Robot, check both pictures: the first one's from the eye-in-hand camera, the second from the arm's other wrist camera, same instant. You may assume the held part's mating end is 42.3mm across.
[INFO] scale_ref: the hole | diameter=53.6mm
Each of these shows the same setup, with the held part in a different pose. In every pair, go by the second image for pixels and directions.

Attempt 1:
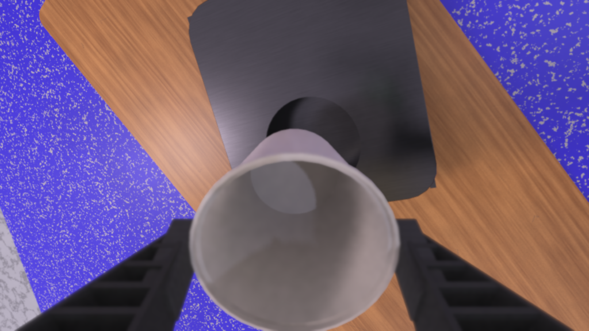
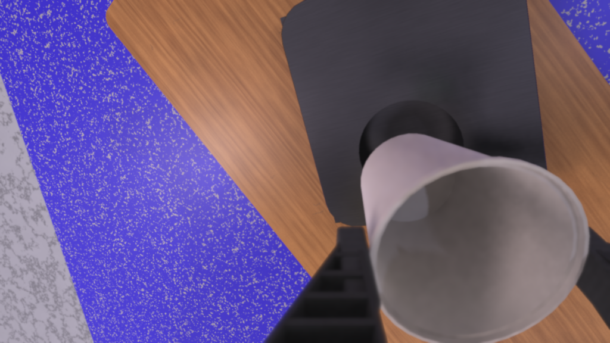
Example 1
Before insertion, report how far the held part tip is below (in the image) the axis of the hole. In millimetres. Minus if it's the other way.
+5.4

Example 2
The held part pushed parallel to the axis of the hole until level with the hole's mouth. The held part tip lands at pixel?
(408, 161)

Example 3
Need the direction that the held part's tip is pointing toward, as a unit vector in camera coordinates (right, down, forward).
[0.00, -0.32, 0.95]

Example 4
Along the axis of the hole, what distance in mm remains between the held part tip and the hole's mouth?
33.0 mm

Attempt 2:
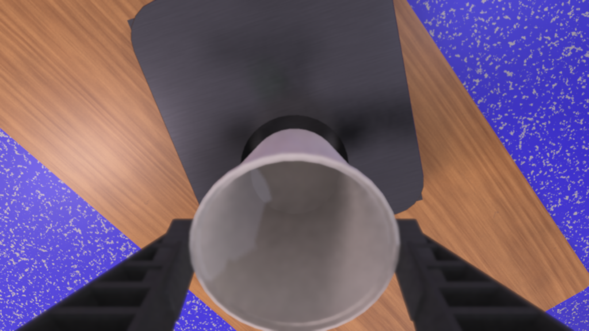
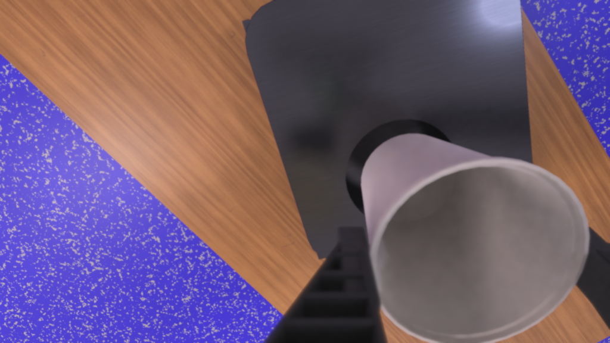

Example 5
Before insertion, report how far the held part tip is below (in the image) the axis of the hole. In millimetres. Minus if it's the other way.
-1.4

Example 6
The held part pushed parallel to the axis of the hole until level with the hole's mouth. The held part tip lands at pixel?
(402, 172)

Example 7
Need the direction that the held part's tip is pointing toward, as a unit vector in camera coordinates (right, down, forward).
[0.00, -0.32, 0.95]

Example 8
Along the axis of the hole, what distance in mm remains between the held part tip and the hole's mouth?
10.6 mm
